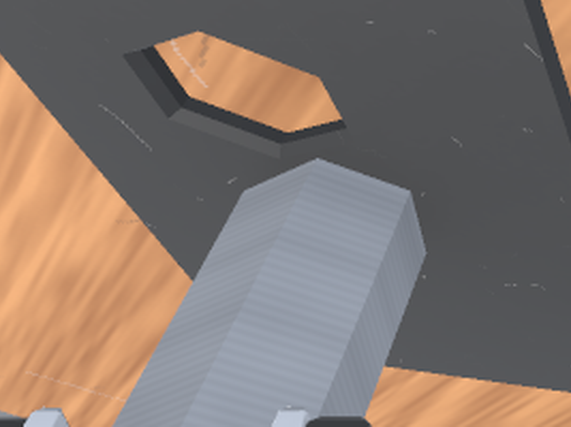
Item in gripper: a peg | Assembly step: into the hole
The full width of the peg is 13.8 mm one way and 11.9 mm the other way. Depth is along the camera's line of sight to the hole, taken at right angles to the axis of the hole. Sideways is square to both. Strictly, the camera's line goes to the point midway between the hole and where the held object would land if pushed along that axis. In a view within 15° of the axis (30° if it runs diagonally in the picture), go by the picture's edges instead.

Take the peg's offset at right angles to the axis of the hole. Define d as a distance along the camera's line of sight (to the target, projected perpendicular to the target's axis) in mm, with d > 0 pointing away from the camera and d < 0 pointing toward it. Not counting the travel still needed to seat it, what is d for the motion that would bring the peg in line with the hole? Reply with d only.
-9.6
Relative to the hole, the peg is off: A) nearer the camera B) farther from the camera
B
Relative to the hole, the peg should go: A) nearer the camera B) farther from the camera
A
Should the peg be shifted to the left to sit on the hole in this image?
Yes
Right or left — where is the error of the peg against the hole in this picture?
Right
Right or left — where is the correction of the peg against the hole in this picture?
Left
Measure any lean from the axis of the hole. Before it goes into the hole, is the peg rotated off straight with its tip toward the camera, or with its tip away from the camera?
It's rotated with its tip away from the camera.
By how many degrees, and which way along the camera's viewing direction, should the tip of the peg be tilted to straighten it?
14° toward the camera
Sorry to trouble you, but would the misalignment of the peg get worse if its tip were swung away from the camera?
Yes
